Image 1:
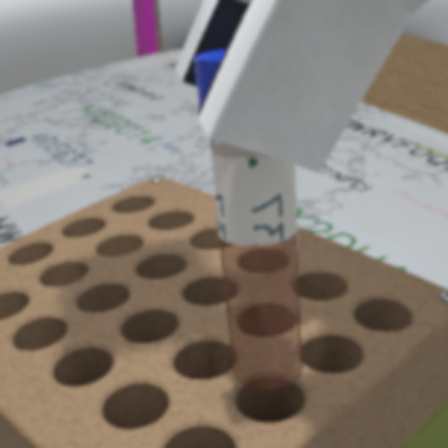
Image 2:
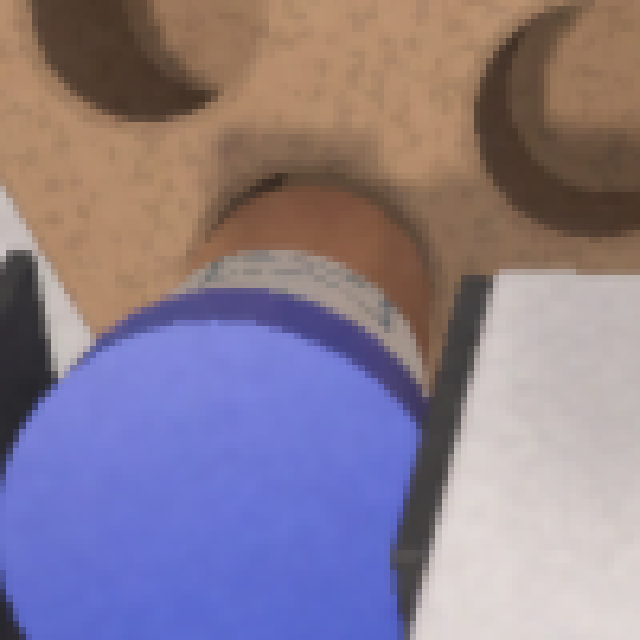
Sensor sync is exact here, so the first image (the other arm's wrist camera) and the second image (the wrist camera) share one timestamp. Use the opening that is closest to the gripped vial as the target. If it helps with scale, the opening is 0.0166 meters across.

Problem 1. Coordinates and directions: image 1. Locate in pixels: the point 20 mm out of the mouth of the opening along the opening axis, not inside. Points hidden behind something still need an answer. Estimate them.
[266, 327]
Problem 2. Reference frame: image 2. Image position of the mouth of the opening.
[312, 287]
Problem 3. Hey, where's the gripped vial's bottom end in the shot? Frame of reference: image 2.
[311, 301]
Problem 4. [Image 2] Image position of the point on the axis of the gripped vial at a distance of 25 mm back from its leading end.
[290, 362]
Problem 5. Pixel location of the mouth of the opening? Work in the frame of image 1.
[270, 395]
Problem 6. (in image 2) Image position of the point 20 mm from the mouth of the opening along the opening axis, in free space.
[265, 331]
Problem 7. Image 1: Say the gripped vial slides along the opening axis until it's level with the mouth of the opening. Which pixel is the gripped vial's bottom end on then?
[269, 393]
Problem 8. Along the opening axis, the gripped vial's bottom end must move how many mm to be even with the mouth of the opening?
6.5 mm
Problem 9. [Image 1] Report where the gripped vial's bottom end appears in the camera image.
[268, 372]
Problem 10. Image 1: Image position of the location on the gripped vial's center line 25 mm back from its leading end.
[261, 274]
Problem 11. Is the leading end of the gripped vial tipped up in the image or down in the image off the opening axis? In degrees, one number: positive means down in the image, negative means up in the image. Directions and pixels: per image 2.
0
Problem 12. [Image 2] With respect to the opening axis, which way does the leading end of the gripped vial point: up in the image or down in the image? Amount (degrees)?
0°
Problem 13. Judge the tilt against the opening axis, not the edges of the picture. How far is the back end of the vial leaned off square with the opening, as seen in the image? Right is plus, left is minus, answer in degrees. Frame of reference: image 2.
6°
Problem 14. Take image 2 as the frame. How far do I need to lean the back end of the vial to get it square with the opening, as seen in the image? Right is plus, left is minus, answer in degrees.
-6°
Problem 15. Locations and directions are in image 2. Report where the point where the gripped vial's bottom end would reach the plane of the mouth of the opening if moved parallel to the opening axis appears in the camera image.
[325, 288]
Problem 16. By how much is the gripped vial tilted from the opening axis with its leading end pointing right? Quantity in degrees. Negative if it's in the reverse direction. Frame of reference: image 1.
1
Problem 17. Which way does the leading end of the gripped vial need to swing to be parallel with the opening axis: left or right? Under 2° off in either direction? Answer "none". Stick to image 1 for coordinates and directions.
none
